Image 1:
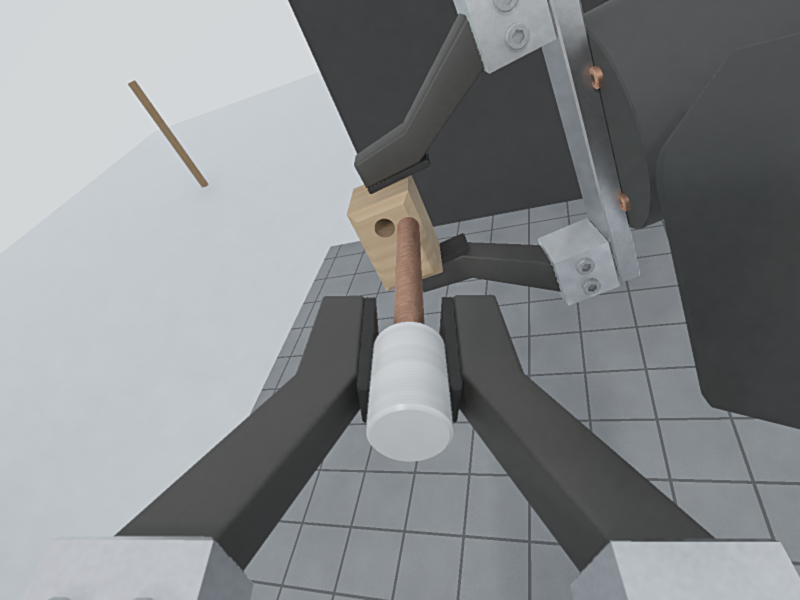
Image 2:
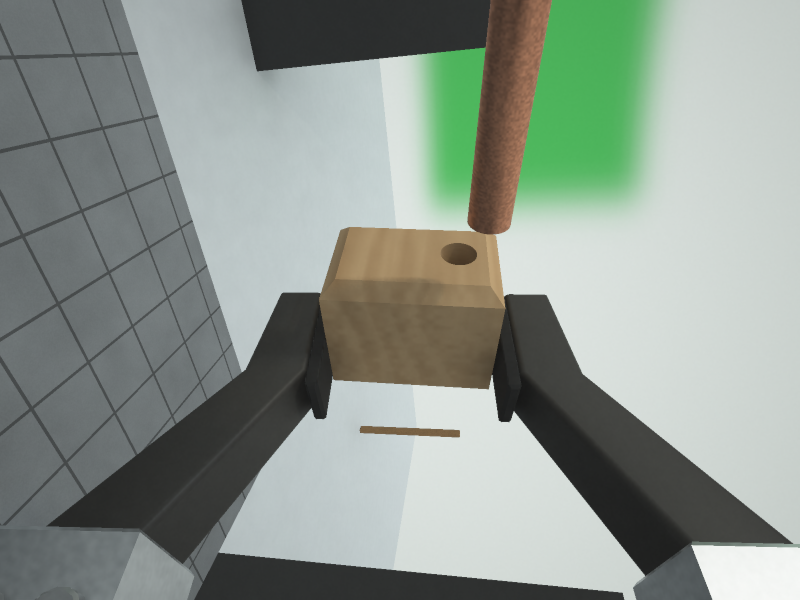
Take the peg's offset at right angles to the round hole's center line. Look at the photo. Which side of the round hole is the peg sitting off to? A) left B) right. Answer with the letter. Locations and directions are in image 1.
B
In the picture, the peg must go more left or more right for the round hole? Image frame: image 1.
More left
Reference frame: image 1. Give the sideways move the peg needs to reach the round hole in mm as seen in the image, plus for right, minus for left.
-6 mm
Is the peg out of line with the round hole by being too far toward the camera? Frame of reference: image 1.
Yes
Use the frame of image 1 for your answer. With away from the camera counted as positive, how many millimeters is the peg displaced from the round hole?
-6 mm
